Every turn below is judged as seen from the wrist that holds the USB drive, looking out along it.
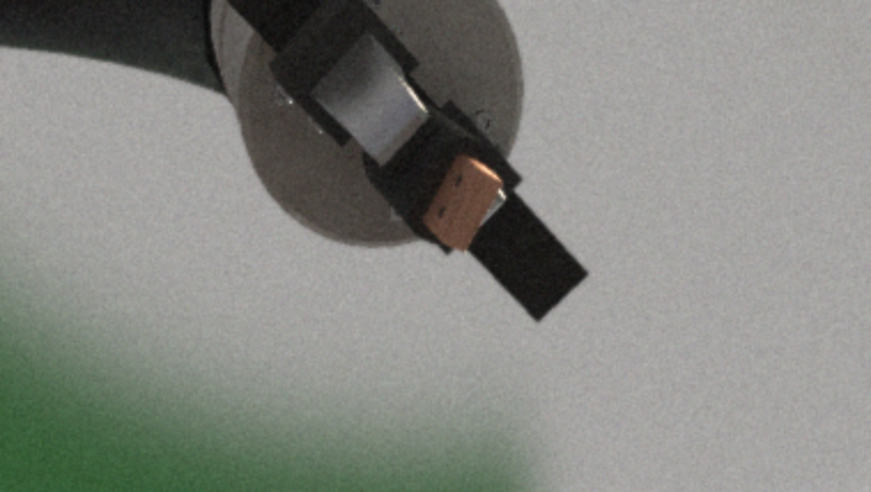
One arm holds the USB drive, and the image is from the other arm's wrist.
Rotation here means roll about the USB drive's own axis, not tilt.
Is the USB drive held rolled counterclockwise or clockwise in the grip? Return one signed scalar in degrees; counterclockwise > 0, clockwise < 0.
-16
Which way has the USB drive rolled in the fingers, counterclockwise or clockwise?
clockwise
